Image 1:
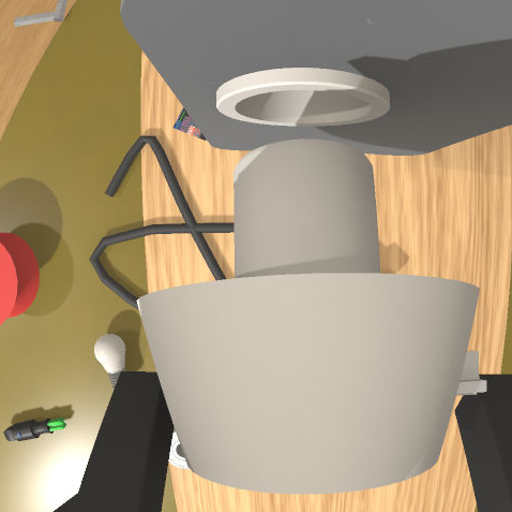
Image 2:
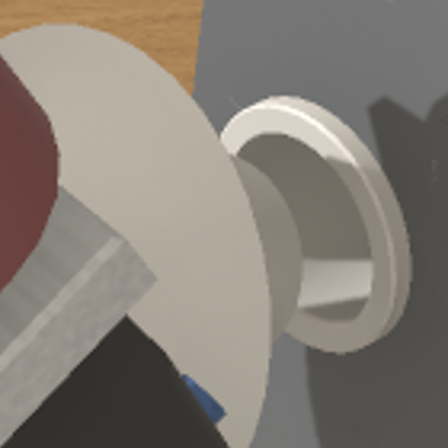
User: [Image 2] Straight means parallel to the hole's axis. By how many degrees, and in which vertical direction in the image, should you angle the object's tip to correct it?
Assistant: 9° up

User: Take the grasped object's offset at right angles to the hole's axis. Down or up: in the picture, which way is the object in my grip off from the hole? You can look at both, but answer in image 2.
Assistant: up

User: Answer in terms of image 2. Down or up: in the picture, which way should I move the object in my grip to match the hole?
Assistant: down

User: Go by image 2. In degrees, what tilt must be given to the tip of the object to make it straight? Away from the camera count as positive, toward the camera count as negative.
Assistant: -14°

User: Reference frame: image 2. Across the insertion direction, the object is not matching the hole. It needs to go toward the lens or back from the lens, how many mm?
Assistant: Back from the lens, 1 mm.

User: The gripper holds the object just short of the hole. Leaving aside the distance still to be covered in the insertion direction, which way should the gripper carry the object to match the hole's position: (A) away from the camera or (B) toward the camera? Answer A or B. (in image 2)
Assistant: A

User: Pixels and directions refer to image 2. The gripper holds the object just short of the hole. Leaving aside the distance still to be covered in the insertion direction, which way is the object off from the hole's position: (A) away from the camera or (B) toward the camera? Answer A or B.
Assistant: B
